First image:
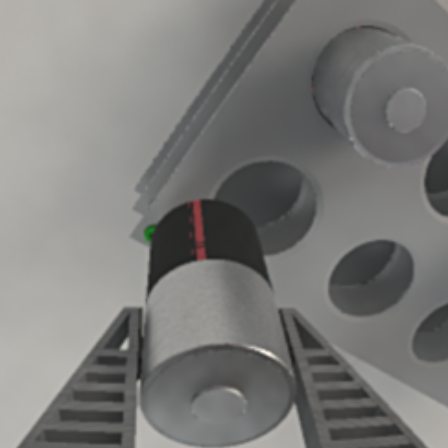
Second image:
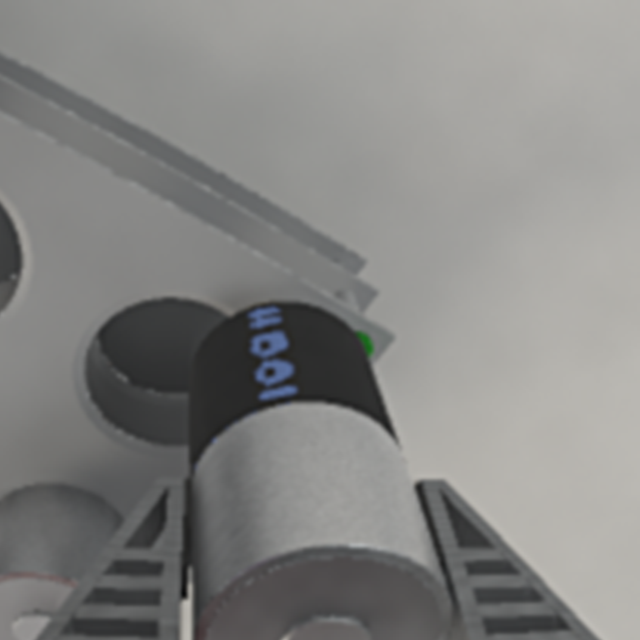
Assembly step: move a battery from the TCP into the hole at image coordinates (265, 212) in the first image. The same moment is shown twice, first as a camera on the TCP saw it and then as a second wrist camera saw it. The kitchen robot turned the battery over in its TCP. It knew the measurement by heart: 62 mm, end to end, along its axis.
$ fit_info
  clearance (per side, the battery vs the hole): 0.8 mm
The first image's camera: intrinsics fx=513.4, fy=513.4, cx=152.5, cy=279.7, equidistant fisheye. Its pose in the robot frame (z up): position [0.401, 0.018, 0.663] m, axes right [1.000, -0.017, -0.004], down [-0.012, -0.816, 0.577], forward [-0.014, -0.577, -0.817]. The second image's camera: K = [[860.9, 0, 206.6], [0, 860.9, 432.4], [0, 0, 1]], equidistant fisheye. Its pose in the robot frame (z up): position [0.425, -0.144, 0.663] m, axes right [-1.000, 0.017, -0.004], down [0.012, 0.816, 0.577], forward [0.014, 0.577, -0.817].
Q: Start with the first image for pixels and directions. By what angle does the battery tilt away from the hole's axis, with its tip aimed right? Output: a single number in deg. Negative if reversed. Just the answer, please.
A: 2

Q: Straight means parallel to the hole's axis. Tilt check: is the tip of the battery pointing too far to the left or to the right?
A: right

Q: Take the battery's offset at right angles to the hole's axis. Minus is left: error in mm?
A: -21.1 mm

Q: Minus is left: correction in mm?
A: 21.1 mm

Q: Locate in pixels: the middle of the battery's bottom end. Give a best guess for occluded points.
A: (204, 247)

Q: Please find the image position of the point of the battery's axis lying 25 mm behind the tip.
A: (209, 298)

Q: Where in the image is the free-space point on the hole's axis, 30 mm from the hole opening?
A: (285, 264)

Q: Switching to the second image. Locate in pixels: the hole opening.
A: (171, 379)

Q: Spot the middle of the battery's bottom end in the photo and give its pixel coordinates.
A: (280, 382)

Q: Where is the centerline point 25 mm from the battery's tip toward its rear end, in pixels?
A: (295, 466)

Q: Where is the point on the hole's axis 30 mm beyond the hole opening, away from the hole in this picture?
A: (164, 474)

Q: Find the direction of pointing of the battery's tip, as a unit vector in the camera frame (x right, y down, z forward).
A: [-0.02, -0.58, 0.82]

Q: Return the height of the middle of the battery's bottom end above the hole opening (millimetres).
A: 11.3

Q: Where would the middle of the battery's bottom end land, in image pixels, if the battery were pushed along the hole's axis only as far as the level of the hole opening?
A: (276, 350)

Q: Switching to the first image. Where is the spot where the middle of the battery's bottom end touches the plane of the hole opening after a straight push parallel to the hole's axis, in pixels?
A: (202, 229)

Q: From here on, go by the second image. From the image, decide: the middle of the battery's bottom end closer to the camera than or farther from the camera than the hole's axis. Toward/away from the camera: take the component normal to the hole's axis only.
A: Closer

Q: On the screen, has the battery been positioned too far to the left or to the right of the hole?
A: It has been positioned too far to the right.
